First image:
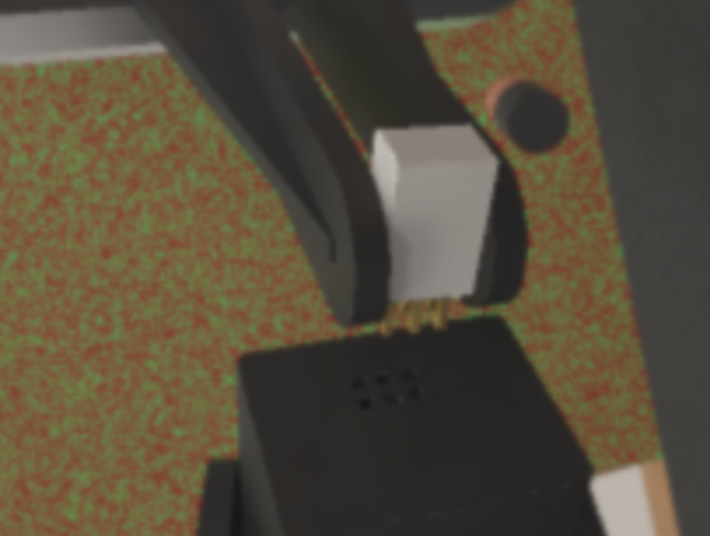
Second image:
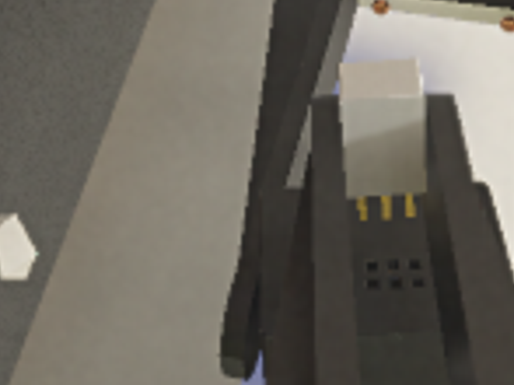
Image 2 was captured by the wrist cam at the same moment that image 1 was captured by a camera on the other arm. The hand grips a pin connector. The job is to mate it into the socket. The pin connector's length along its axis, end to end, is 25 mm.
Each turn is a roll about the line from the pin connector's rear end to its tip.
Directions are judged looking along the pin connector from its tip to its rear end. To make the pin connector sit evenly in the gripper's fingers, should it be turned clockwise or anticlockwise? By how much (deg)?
0 degrees
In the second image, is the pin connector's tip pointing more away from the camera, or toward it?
Away
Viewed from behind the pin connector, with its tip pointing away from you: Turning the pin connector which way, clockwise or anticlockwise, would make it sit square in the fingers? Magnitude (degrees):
0 degrees
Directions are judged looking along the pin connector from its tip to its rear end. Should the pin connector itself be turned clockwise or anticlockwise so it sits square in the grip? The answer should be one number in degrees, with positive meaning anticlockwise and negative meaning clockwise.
0
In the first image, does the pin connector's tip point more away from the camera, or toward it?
Away
